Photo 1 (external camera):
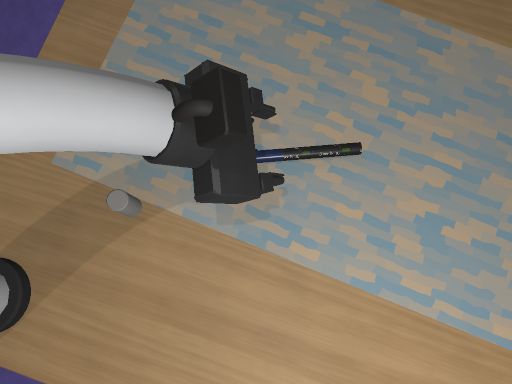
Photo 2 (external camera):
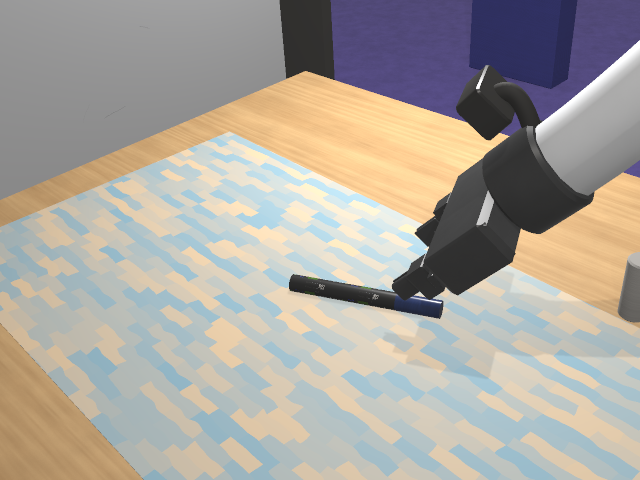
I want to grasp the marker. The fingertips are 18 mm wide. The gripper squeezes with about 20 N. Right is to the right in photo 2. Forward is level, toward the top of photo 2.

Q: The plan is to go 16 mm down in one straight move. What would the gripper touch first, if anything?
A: Nothing
